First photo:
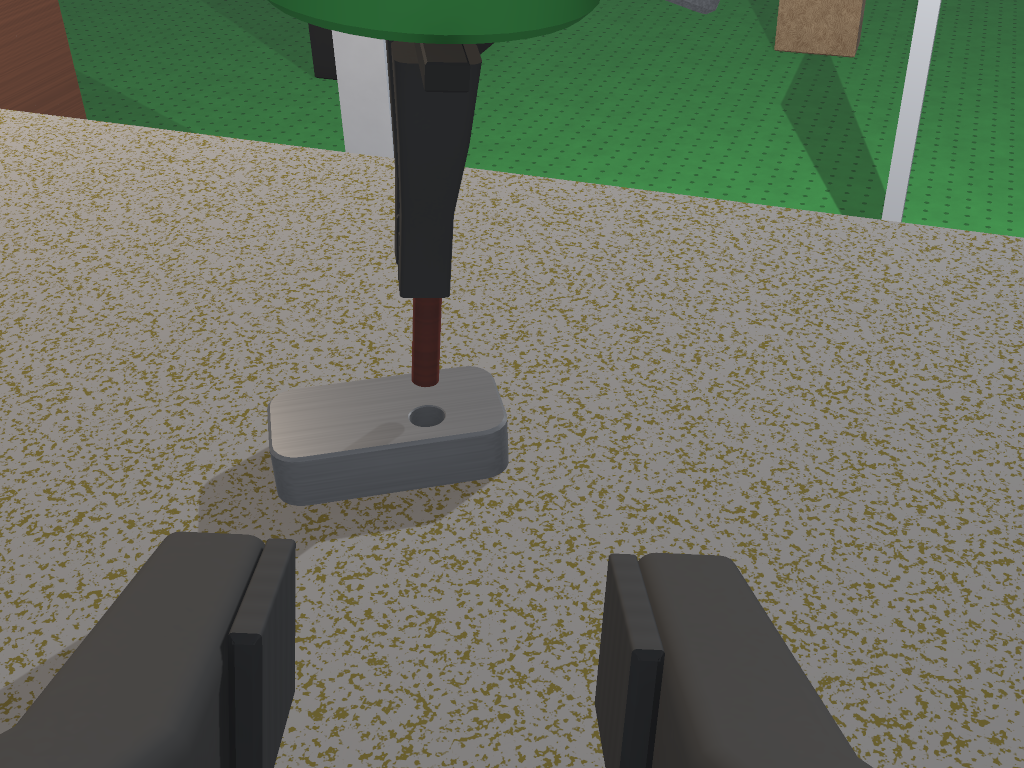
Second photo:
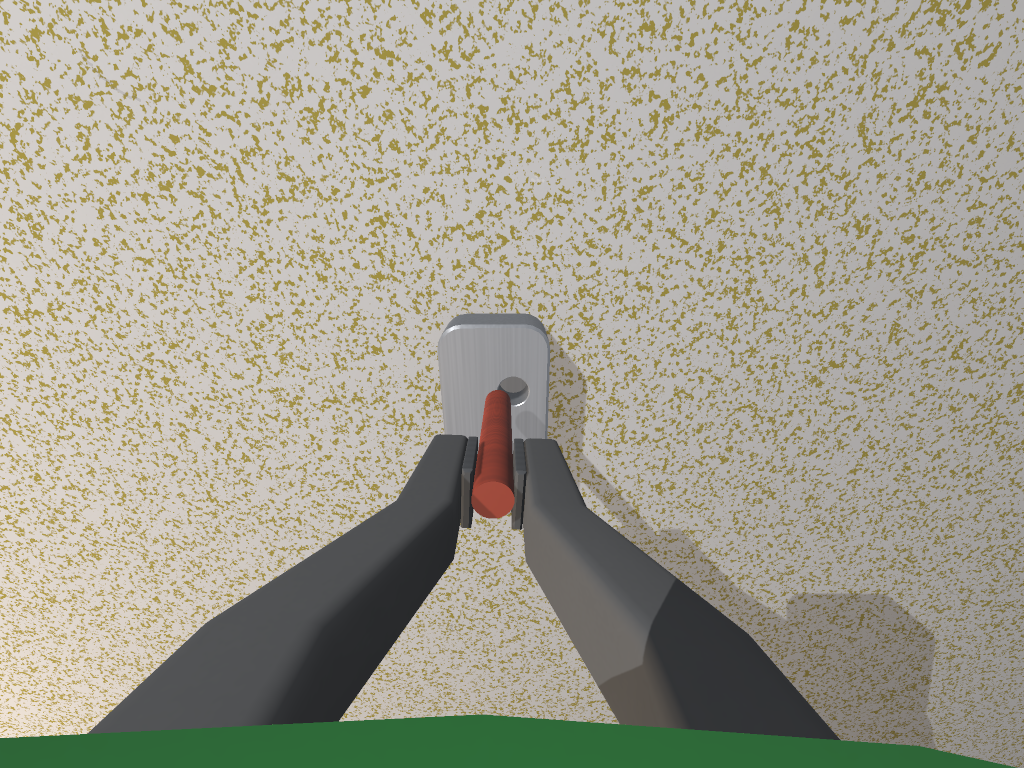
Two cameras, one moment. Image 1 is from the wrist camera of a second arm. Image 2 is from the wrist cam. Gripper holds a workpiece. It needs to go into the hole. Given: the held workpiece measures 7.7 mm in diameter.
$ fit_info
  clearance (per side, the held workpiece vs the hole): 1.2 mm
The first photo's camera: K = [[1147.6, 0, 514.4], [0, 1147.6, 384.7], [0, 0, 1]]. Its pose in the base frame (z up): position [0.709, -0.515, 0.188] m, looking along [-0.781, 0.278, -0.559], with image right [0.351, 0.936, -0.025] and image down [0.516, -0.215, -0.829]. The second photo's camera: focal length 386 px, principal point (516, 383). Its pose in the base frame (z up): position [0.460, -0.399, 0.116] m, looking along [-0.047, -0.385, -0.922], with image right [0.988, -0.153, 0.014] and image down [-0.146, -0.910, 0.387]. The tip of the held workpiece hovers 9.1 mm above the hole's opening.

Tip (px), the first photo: (425, 379)
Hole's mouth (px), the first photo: (427, 415)
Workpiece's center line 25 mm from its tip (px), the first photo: (427, 301)
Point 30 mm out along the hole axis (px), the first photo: (419, 324)
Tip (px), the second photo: (498, 401)
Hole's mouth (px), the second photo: (513, 391)
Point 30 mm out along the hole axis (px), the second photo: (514, 440)
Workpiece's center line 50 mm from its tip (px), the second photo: (493, 499)
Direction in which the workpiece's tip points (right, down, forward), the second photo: [-0.03, -0.30, 0.95]
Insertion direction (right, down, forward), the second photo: [-0.01, -0.39, 0.92]
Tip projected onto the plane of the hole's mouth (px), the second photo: (498, 389)
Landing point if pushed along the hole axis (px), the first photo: (427, 406)
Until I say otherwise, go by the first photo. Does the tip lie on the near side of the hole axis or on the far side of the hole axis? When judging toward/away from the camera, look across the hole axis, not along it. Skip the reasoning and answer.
Far side
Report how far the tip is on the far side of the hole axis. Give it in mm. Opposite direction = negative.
5
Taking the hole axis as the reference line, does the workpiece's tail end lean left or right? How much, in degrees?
Right, 5.2°
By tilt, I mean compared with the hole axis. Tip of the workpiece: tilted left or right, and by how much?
Left by 5.2°
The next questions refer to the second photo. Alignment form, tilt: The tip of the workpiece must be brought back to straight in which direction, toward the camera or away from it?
The tip must be brought back 5.2° toward the camera.
